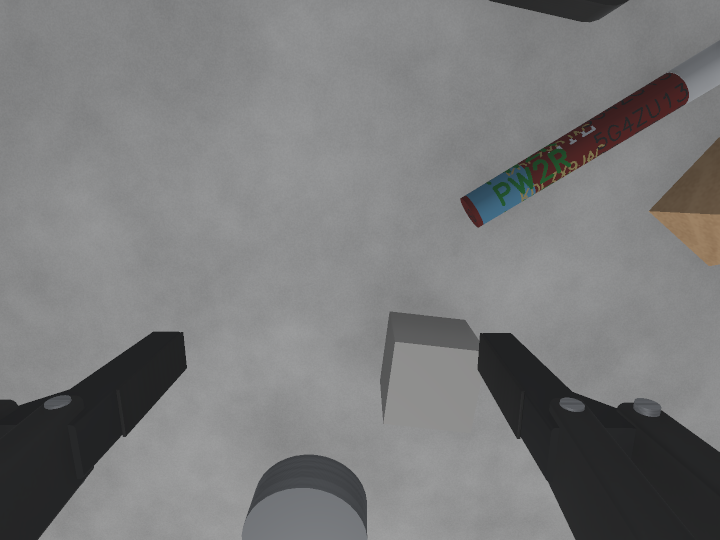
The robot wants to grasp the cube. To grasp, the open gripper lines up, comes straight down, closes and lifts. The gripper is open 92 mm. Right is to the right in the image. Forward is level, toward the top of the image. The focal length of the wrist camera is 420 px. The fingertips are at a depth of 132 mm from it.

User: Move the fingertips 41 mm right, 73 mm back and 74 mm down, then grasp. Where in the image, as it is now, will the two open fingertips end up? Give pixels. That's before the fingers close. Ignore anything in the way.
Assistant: (334, 420) and (510, 421)

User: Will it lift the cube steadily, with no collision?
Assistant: No
